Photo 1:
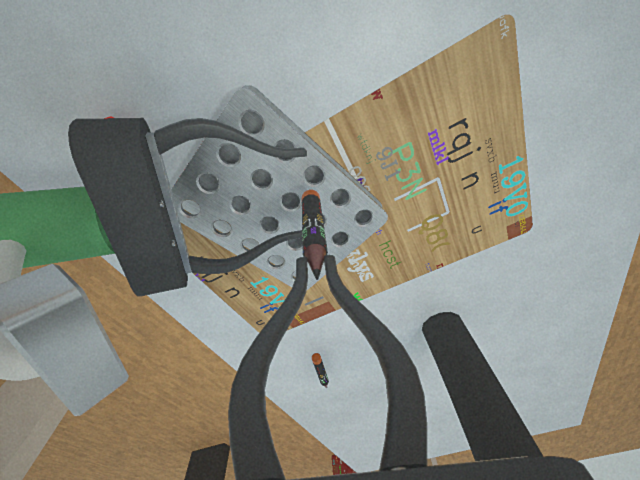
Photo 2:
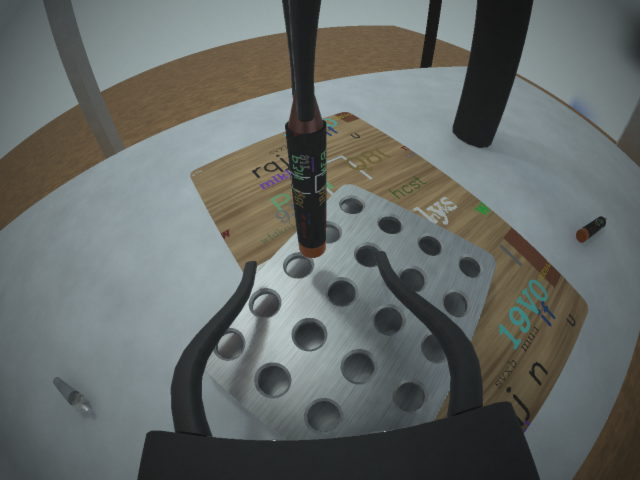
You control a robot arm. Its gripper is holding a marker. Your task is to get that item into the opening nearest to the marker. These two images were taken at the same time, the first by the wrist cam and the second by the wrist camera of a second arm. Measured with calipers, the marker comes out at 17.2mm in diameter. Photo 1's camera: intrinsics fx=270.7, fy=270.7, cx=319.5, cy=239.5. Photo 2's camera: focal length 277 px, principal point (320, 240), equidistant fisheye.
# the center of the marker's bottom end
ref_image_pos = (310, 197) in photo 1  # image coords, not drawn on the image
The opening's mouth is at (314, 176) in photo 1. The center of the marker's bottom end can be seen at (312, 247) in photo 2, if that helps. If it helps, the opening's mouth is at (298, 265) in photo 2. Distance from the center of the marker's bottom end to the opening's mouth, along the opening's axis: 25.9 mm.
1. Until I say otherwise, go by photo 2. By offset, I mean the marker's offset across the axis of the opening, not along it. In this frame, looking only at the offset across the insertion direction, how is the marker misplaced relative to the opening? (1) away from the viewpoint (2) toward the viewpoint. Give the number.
2

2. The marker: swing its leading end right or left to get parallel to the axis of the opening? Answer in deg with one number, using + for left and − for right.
0

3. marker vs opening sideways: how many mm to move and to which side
11 mm, left

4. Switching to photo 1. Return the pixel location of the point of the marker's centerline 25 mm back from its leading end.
(311, 210)

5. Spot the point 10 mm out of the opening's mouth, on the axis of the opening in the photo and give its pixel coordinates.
(314, 180)

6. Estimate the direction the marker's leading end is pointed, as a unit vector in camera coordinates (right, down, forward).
[-0.06, -0.56, 0.82]

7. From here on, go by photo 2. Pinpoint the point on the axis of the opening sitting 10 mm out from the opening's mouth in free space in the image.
(297, 257)

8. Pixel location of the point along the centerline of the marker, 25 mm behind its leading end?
(311, 221)

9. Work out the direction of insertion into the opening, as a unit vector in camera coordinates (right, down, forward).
[0.01, 0.61, 0.79]

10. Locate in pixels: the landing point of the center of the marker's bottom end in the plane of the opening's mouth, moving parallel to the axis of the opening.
(313, 269)

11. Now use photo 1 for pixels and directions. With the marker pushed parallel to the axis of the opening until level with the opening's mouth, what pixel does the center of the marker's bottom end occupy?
(309, 186)

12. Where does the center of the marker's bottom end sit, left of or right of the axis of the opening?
left

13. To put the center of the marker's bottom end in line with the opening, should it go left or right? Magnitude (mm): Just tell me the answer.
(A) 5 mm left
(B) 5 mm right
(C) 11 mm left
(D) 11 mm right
B
